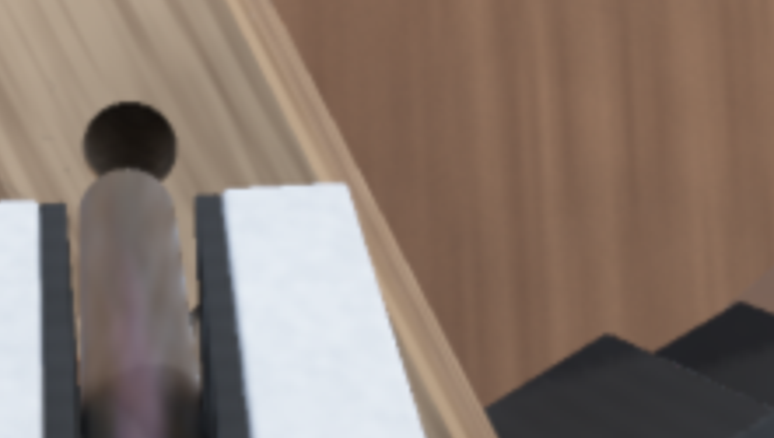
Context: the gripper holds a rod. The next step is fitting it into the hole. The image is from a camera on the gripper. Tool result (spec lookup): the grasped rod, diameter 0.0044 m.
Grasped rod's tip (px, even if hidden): (126, 213)
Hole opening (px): (129, 147)
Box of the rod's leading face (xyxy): [87, 175, 165, 252]
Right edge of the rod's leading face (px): (165, 214)
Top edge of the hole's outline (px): (130, 101)
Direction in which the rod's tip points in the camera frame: [0.02, -0.09, 1.00]
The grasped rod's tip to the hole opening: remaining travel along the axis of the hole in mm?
Can't tell exactly when looking along the axis: roughly 4 to 19 mm. A side view would settle it.
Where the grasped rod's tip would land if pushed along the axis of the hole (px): (133, 125)
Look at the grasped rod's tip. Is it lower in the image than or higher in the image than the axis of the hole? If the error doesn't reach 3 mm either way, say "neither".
neither
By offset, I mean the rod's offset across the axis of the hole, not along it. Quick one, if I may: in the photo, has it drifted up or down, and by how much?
Up, 1.2 mm
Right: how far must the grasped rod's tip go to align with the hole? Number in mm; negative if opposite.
-0.2
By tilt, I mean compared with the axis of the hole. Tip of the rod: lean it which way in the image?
Right
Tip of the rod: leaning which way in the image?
Left
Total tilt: 2.5°
